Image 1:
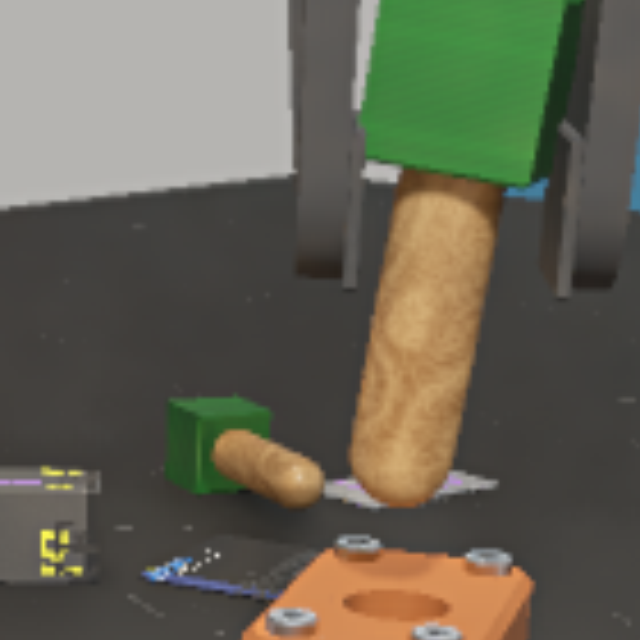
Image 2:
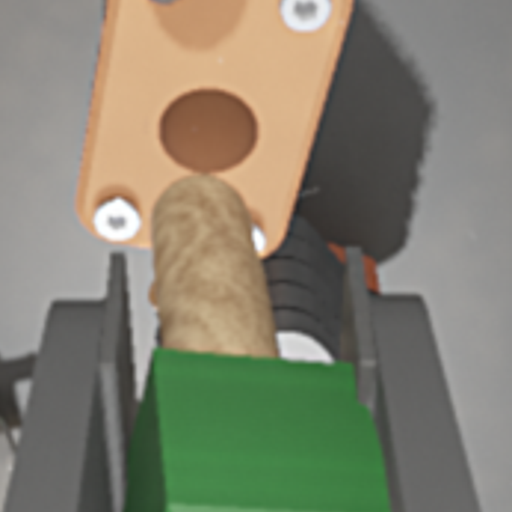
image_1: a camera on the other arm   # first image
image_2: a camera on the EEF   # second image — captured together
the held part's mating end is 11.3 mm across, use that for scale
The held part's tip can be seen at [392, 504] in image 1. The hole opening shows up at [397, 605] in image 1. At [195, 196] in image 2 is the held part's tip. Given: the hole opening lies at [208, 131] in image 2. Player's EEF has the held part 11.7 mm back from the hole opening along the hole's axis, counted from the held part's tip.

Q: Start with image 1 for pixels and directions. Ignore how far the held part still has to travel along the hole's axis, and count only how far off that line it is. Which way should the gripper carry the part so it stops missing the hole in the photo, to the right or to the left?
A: It should carry it to the right.
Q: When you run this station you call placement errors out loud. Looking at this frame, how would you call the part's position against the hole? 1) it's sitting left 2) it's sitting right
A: 1
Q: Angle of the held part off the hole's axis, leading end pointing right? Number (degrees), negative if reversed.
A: -6.3
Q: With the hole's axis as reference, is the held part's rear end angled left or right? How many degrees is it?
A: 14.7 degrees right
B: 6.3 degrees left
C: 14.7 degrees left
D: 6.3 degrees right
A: D
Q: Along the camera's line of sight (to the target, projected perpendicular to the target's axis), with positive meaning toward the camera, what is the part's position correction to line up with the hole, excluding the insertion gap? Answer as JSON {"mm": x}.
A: {"mm": -1}
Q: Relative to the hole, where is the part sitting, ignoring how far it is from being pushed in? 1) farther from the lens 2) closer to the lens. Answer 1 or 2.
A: 2
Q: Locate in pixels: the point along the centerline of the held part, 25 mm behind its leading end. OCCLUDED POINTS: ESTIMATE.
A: [435, 274]
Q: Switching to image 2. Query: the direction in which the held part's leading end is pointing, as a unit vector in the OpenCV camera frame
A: [-0.10, -0.60, 0.79]
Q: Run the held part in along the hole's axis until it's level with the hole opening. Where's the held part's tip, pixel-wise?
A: [197, 139]
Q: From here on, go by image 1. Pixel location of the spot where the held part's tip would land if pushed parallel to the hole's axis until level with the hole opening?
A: [384, 607]
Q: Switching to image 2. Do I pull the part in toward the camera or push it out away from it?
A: Pull it in toward the camera, 1 mm.
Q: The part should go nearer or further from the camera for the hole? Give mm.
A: Nearer, 1 mm.
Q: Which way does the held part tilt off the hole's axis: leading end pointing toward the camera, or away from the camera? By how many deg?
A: 0.2 degrees away
